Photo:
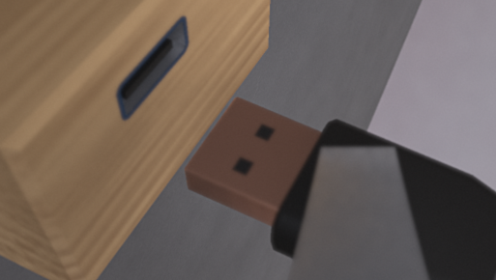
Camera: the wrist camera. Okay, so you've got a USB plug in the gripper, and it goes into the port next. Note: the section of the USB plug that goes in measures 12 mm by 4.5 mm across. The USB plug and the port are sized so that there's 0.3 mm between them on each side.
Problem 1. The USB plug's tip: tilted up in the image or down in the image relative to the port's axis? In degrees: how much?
Down, 1 degree
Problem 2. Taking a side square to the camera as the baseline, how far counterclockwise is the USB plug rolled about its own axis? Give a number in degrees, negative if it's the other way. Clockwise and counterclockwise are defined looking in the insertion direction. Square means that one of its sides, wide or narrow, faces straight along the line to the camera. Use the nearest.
-29
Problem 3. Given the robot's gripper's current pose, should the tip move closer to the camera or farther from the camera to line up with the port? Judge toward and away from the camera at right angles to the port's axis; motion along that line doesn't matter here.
Closer
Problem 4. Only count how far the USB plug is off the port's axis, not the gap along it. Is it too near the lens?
No
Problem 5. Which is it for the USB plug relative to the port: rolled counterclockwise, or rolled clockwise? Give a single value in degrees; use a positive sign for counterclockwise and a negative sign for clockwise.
0
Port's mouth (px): (155, 66)
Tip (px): (211, 141)
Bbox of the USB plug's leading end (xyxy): [183, 95, 236, 189]
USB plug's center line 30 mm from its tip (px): (445, 242)
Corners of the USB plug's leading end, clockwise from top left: (236, 95), (236, 116), (186, 189), (183, 169)
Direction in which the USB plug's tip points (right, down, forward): [-0.92, -0.38, 0.14]
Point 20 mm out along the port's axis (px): (305, 133)
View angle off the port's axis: 65 degrees
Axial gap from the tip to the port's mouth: 9 mm
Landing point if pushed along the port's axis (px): (143, 110)
